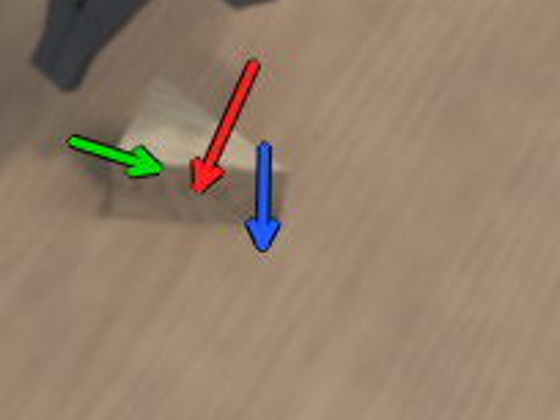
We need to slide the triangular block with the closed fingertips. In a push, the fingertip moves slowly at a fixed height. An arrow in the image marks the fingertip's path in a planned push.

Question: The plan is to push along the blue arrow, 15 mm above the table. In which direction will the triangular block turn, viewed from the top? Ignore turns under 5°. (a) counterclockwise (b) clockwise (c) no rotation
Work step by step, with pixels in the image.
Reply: The push goes from [264, 146] to [262, 245].
In the image, it goes mostly down.
The center of mass is at [183, 163]. Projected to the push's height, it's at [182, 168].
The push's line passes right of the center of mass.
Pushing down, right of the center of mass, turns it clockwise.
Answer: b
